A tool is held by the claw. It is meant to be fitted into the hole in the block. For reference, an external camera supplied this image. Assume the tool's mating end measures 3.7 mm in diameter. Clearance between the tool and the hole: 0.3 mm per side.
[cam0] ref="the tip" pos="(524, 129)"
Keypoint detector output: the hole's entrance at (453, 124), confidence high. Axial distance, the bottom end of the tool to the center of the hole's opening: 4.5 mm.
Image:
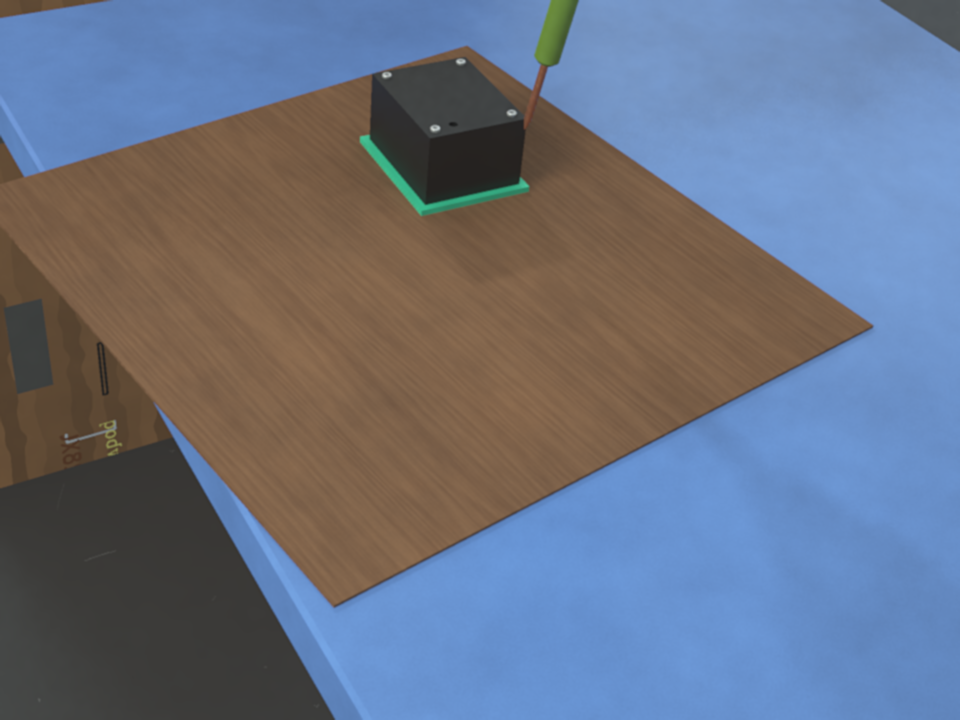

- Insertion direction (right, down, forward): [-0.08, 0.77, 0.64]
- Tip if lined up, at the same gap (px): (453, 116)
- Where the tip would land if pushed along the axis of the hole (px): (523, 137)
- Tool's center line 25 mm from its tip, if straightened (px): (530, 81)
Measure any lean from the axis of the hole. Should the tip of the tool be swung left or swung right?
It should be swung right.
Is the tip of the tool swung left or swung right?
It's swung left.
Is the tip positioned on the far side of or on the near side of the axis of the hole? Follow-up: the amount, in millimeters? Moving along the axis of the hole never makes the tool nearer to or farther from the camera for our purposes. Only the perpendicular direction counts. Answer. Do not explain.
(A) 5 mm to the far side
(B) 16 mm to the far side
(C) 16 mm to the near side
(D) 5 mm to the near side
D
